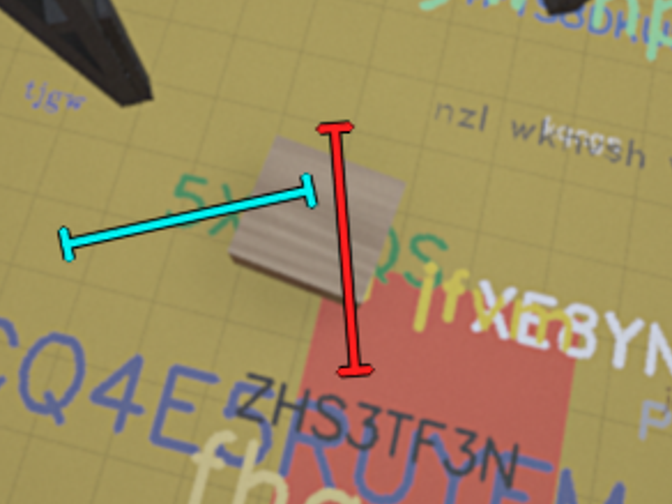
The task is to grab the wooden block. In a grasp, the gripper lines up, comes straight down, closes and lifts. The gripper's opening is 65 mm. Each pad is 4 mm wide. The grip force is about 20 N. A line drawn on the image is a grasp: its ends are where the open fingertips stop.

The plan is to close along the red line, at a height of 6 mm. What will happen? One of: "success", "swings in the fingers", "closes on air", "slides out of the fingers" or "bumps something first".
success
